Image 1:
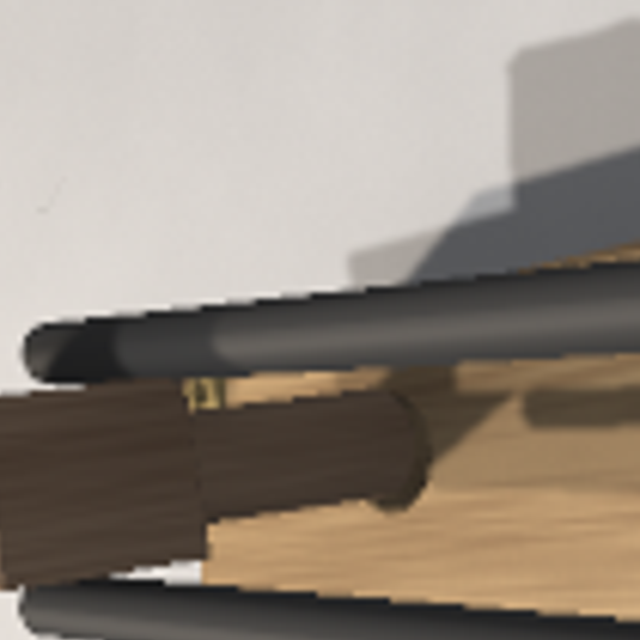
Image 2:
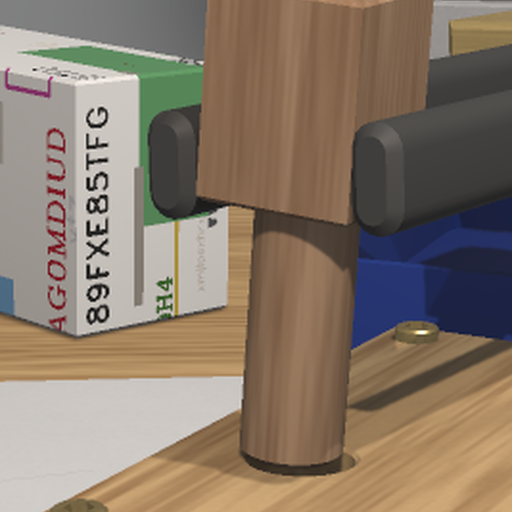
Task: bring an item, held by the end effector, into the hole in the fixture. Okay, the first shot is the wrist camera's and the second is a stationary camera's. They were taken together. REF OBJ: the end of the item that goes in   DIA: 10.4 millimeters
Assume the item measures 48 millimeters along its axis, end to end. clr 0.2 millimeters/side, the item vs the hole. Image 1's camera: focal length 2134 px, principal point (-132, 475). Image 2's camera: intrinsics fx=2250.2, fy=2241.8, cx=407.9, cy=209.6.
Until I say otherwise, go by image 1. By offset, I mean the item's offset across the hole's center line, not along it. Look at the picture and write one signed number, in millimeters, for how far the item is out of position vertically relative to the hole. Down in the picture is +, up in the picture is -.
-1.1 mm

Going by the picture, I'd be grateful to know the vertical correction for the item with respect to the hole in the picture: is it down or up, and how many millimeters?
Down, 1.1 mm

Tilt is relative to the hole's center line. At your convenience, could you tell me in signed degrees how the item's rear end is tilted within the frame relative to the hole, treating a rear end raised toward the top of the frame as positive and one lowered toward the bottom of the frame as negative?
-4°

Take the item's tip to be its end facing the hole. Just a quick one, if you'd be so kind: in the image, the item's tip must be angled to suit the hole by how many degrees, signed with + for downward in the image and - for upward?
+4°

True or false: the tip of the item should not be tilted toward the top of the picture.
True
